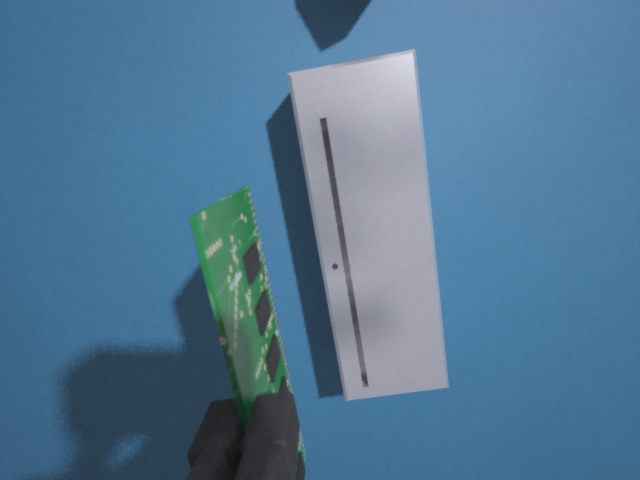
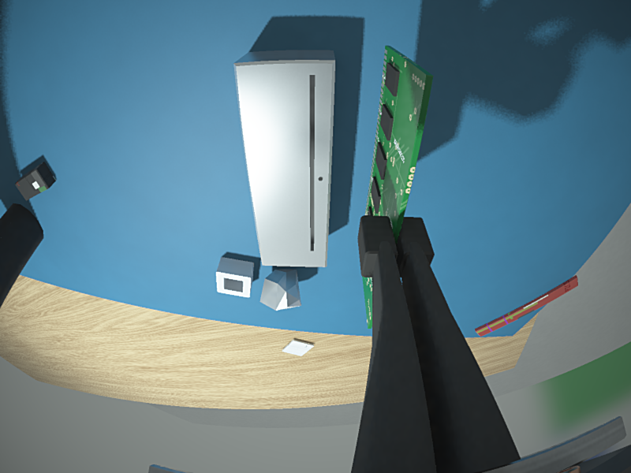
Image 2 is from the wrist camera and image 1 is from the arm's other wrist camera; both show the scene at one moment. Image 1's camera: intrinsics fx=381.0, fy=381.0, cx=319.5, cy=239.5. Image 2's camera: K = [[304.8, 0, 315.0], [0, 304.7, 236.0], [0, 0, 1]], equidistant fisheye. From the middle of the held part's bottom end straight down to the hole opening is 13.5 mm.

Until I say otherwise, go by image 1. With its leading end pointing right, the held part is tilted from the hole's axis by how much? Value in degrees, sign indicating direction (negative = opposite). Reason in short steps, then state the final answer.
Leading end at (278, 334)
20 mm back along its center line: (268, 371)
If it were straight, that would be at (268, 371)
The difference has a component of 0.7 px left
At about 3.71 px/mm, that's 0.7 / 3.71 = 0.2 mm
Its back end leans asin(0.2 / 20) = 1° that way, so its leading end points right
=> 1
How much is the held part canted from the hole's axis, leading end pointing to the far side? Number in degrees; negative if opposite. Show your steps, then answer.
Leading end at (278, 334)
20 mm back along its center line: (268, 371)
If it were straight, that would be at (268, 371)
The difference has a component of 0.7 px to the far side
At about 3.26 px/mm, that's 0.7 / 3.26 = 0.2 mm
Its back end leans asin(0.2 / 20) = 1° that way, so its leading end points to the near side
=> -1
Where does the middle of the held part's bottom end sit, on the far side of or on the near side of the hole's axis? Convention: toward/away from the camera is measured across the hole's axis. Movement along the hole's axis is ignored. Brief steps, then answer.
Image 1: leading end at (278, 334), hole at (346, 264)
Image 2: leading end at (373, 166), hole at (312, 178)
Let g be the gap along the axis, d the offset away from image 1's camera, and s the offset to the right in image 1
s ≈ -19.9 mm
In image 1 it looks 19.4 mm out along the axis: 0.31 g + 0.92 d + 0.23 s = 19.4
In image 2 it looks -6.6 mm out along the axis: 0.54 g - 0.82 d - 0.18 s = -6.6
Solving: g = 13.7 mm, d = 21.4 mm
=> far side
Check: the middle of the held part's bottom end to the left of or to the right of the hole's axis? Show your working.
Leading end at (278, 334), hole at (346, 264)
Gap along the axis ≈ 13.5 mm
Pushed straight in, it lands at (283, 316)
Its miss has a component of 57.2 px left
Scale that way ≈ 2.88 px/mm
Offset = 57.2 / 2.88 = 19.9 mm
=> left
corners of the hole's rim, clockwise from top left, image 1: (320, 125), (327, 124), (367, 382), (362, 382)
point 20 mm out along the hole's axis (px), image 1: (349, 286)
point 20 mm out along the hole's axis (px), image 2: (310, 205)
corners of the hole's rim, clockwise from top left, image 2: (309, 79), (314, 79), (314, 248), (310, 248)
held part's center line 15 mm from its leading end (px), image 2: (379, 187)
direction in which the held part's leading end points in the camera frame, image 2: [0.01, -0.69, 0.73]
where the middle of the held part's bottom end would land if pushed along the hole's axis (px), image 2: (369, 150)
